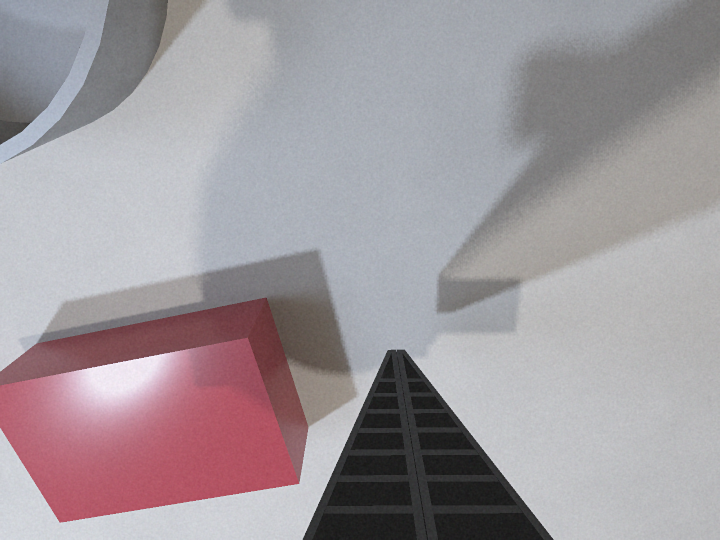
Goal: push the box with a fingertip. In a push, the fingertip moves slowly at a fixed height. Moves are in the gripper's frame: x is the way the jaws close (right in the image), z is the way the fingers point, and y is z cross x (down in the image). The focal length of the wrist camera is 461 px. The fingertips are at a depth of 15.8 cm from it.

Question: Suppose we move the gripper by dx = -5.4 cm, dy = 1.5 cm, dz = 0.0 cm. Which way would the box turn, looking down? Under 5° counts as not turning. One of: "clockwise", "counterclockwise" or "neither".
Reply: neither

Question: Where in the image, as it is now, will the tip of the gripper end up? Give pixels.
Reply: (243, 406)
